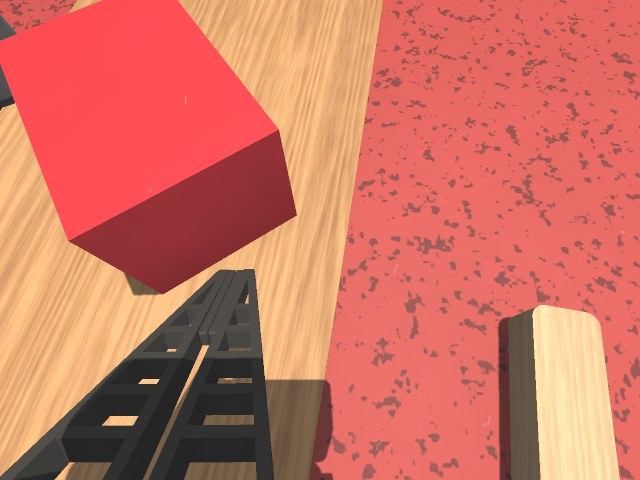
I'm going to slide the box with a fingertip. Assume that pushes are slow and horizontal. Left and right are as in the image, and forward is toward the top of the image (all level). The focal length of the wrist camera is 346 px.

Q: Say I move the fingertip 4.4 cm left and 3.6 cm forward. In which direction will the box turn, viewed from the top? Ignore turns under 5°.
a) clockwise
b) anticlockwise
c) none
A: a
